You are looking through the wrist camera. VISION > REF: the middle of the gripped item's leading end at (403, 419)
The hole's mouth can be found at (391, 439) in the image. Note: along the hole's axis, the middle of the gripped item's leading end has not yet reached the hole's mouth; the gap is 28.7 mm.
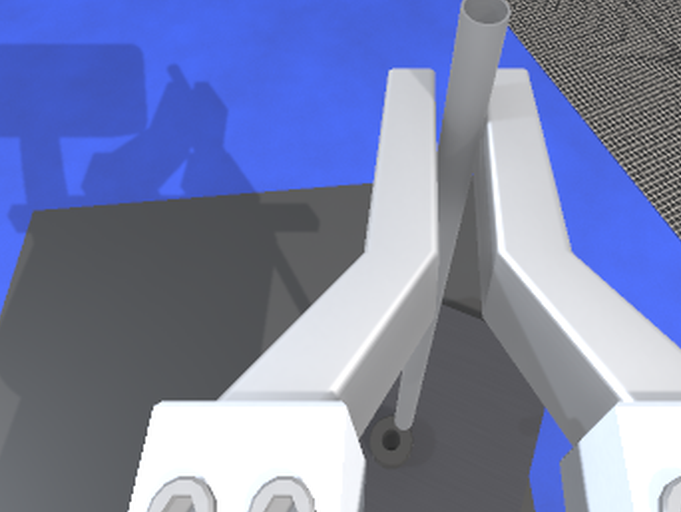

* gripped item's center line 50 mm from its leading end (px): (414, 364)
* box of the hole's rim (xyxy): [381, 429, 400, 450]
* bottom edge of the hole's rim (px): (390, 450)
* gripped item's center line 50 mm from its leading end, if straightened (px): (404, 372)
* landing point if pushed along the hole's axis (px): (403, 439)
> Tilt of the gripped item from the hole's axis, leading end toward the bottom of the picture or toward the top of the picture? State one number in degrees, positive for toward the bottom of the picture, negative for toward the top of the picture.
+2
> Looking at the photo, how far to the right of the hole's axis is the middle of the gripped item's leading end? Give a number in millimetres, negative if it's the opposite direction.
+4.2
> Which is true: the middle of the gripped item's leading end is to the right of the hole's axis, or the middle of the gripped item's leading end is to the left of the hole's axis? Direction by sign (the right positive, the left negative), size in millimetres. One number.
+4.2
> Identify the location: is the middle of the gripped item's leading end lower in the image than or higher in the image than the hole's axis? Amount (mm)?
higher, 0.1 mm
